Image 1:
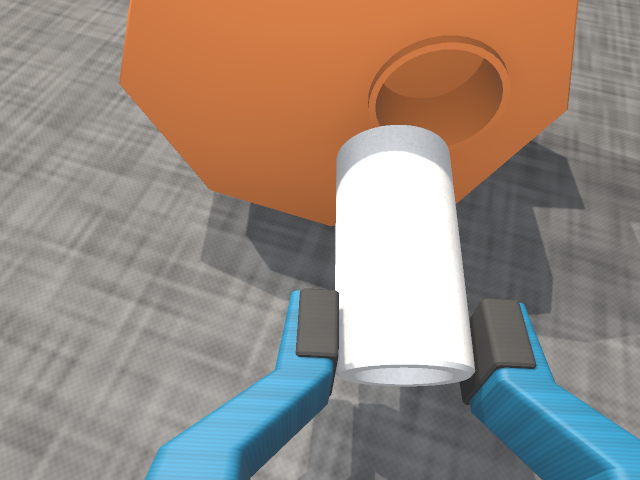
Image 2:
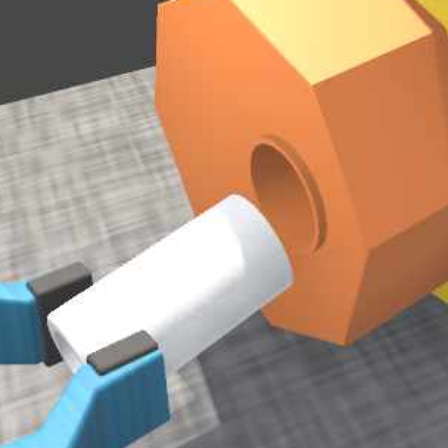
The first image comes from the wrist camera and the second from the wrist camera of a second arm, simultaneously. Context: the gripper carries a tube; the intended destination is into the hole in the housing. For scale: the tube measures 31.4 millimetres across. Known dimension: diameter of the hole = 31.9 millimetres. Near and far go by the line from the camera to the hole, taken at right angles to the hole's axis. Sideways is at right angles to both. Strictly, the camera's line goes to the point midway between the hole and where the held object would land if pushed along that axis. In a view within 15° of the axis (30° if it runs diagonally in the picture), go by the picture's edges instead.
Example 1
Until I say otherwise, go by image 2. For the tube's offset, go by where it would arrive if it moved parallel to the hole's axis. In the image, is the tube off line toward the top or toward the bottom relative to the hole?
Toward the bottom

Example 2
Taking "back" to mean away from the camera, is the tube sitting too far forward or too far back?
too far back

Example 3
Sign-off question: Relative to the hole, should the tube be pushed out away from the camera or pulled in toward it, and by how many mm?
In toward the camera, 17.6 mm

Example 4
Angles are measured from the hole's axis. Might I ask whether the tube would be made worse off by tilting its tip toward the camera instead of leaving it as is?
Yes

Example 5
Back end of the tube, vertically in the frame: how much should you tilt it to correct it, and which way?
6.8°, up

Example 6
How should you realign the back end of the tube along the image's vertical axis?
Tilt it up
